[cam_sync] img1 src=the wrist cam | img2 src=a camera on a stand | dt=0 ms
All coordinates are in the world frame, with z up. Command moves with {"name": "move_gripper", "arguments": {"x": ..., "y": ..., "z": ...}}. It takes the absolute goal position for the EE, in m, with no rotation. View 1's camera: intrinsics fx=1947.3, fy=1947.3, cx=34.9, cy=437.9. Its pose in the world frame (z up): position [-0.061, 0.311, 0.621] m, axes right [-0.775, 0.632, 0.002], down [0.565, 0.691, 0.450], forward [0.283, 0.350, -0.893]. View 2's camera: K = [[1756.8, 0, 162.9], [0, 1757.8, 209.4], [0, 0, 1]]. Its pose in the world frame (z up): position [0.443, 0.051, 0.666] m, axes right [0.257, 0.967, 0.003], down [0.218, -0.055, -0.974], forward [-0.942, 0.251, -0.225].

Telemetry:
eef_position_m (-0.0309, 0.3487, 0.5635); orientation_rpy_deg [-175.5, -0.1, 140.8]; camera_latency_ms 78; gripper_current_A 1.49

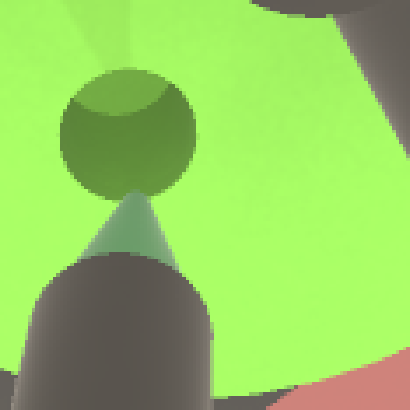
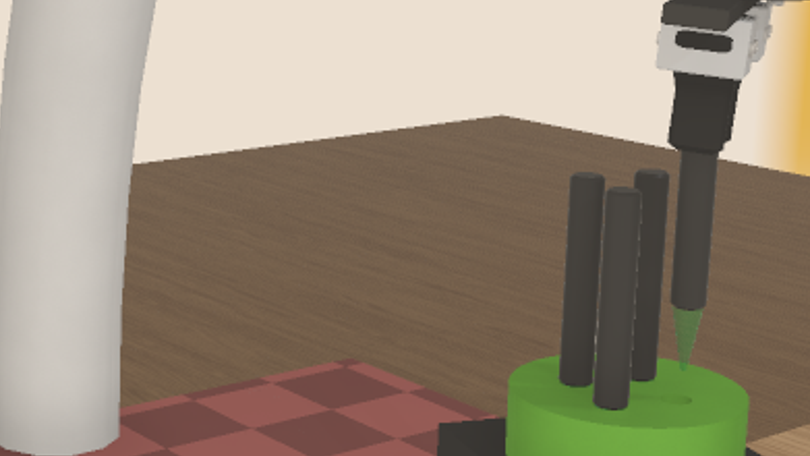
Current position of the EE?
(-0.0309, 0.3487, 0.5635)

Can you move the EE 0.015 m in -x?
{"name": "move_gripper", "arguments": {"x": -0.0459, "y": 0.3487, "z": 0.5635}}
